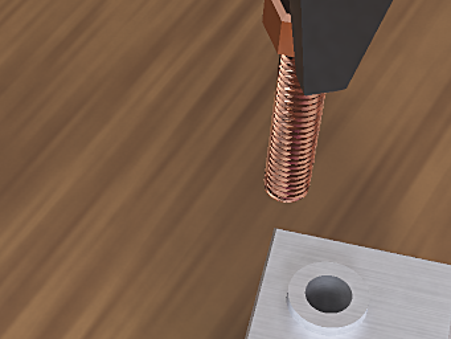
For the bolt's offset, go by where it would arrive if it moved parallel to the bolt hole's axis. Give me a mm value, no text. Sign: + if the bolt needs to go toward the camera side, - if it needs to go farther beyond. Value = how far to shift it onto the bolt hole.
6.6
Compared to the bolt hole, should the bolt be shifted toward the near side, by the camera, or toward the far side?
Toward the near side, 6.6 mm.
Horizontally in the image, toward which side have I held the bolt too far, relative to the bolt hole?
The left.
